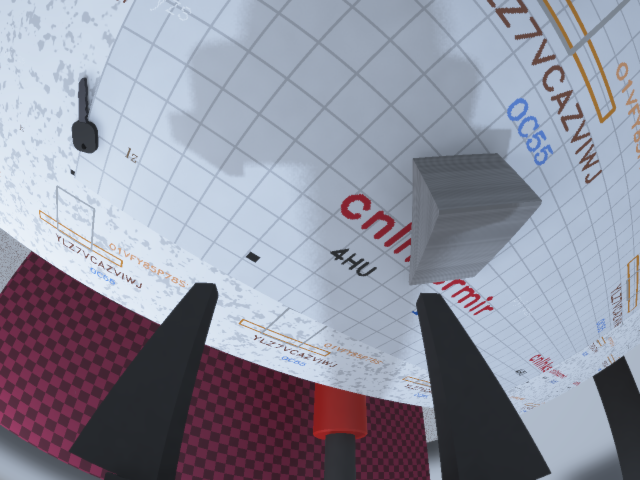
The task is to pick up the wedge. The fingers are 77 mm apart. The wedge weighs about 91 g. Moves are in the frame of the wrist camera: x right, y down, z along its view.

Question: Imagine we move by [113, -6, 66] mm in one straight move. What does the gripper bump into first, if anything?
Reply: The wedge
